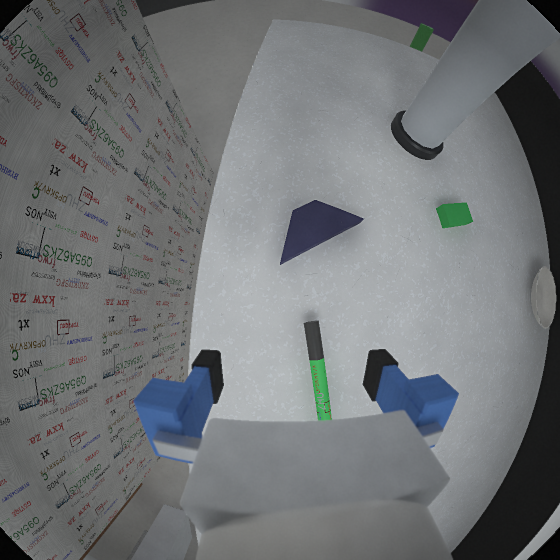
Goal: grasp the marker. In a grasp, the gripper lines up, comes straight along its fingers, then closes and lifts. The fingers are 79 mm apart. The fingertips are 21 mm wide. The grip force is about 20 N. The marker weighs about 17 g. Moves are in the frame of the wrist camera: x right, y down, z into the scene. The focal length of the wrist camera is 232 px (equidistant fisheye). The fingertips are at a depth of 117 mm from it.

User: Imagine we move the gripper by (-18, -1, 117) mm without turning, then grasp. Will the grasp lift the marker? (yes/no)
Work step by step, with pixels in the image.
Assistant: Open fingertips: (232, 326) and (309, 327)
Their height above the table: 11 mm
Way in: a finger hits the marker at (314, 340).
Answer: no

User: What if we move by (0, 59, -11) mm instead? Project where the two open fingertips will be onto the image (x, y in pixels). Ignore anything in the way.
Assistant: (227, 462) and (358, 458)

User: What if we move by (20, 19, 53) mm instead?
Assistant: (265, 367) and (363, 364)
